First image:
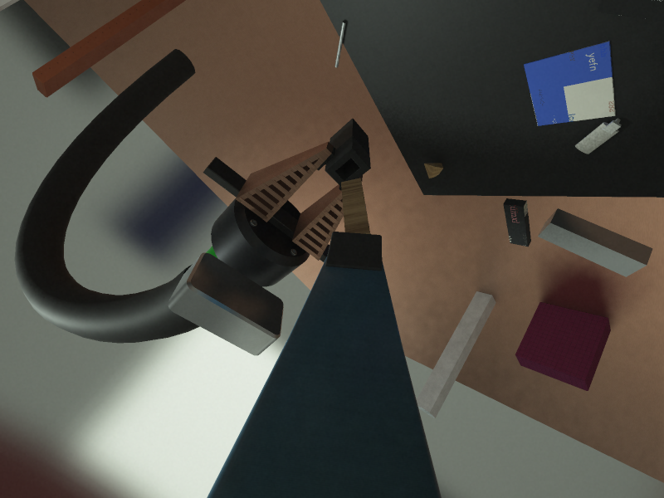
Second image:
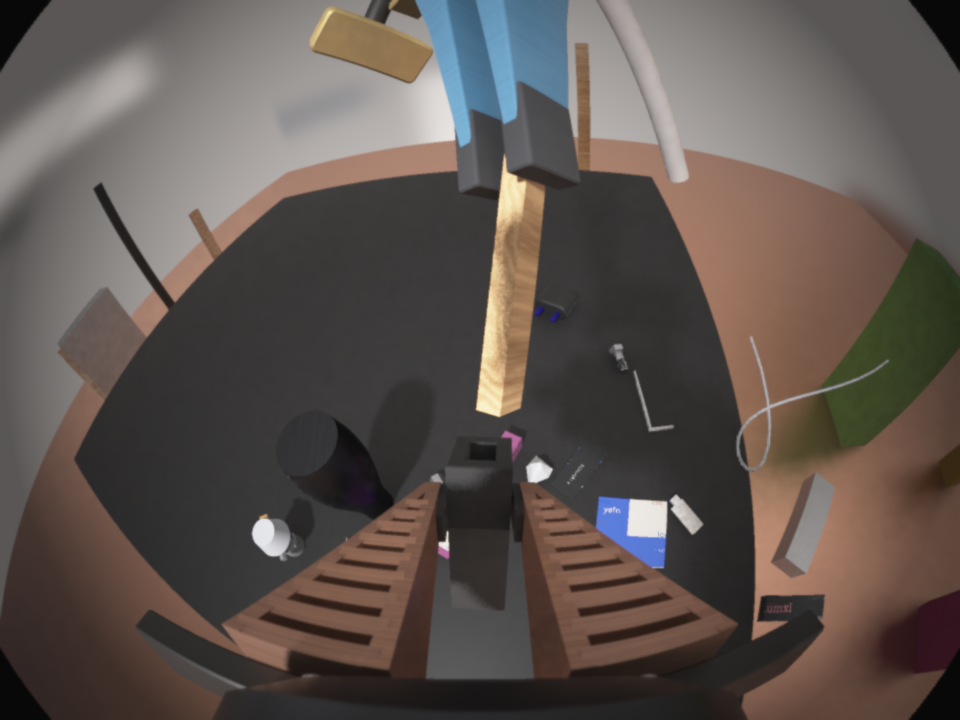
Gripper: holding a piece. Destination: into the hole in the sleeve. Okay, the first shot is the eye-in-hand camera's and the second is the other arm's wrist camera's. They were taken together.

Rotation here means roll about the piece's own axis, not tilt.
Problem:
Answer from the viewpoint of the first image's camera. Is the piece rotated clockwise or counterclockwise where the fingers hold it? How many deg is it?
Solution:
counterclockwise, 14°

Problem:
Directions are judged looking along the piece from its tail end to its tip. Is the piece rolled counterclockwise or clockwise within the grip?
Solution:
counterclockwise

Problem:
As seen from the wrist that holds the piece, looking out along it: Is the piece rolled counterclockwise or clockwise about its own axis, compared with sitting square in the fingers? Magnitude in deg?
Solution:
counterclockwise, 14°

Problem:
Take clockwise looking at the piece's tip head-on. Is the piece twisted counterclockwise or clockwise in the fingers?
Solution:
clockwise
